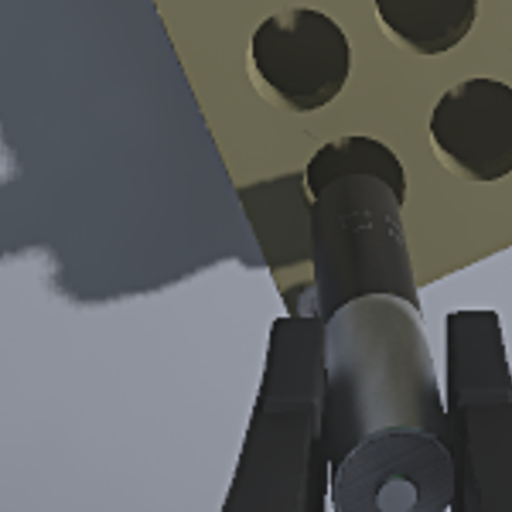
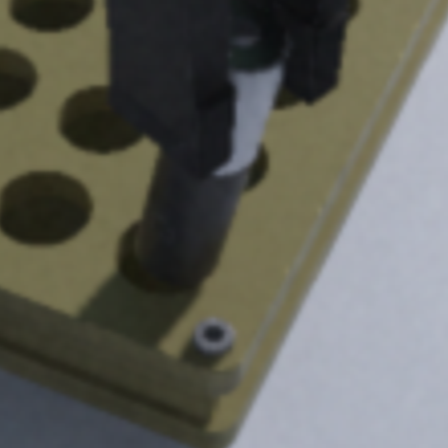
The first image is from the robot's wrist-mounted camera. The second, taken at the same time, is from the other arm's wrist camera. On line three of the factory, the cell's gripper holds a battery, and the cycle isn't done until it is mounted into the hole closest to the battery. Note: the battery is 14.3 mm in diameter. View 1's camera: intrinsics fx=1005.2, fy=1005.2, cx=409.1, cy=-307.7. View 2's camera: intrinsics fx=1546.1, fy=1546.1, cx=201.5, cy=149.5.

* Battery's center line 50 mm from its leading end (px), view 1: (395, 487)
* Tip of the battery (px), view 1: (354, 214)
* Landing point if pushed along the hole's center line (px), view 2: (176, 263)
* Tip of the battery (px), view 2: (177, 250)
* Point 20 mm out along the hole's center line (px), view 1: (350, 253)
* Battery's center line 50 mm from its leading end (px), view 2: (241, 34)
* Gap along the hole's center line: 3 mm
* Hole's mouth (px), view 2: (165, 253)
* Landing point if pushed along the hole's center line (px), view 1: (354, 204)
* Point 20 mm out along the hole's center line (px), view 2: (166, 174)
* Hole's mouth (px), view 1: (354, 187)
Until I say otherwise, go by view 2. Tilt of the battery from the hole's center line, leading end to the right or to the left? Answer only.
Left
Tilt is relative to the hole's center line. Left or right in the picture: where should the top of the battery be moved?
Left
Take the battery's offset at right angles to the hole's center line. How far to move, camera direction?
2 mm away from the camera.
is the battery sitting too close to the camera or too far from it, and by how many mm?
too close to the camera, 2 mm
